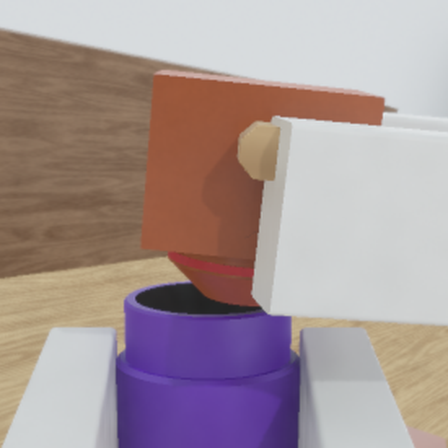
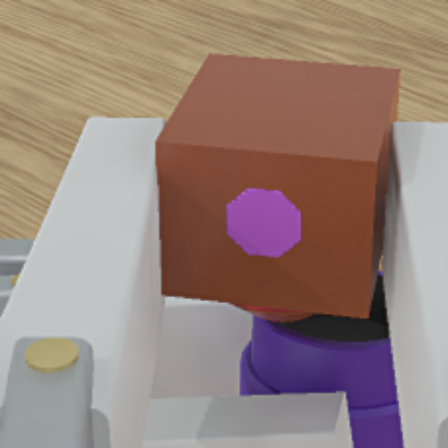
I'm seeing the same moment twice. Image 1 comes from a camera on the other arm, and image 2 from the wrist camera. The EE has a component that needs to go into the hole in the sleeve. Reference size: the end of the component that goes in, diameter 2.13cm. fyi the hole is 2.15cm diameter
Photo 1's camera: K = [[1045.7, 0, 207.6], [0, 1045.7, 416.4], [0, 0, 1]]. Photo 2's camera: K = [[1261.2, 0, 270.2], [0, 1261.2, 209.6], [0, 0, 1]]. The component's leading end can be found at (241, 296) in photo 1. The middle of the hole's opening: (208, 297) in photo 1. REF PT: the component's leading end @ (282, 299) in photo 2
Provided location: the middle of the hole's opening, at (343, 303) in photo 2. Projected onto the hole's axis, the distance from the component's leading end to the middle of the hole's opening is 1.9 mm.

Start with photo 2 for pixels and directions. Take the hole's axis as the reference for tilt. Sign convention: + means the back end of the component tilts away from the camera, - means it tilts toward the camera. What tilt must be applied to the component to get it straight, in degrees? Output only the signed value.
+5.5
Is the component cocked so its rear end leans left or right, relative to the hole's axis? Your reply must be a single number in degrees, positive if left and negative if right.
0.9
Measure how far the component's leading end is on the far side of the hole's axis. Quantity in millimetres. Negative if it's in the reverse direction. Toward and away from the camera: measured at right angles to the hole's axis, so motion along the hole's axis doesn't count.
-4
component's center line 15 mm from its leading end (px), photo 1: (253, 187)
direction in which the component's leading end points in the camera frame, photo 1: [-0.10, 0.94, 0.33]
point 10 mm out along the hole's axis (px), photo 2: (348, 236)
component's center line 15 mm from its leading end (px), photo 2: (283, 200)
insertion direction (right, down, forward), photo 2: [-0.03, 0.92, 0.39]
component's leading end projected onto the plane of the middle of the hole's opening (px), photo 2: (281, 312)
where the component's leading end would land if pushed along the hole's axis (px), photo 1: (240, 309)
